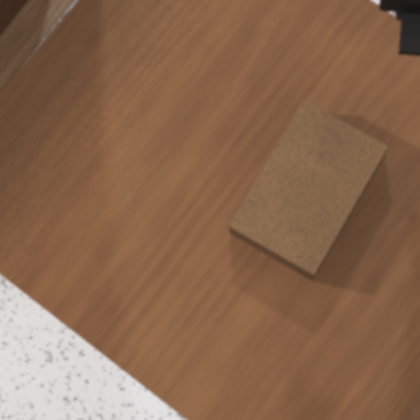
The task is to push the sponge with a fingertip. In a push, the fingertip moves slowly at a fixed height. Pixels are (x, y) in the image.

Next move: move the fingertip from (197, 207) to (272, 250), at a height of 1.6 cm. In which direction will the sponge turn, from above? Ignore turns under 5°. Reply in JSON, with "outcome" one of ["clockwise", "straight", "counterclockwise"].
{"outcome": "counterclockwise"}
